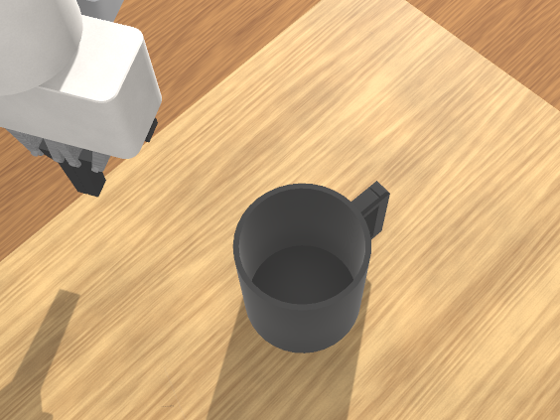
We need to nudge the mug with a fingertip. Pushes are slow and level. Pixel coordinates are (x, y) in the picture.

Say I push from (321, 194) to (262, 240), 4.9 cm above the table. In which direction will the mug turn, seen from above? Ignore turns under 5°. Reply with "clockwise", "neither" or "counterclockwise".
counterclockwise

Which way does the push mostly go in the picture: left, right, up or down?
left
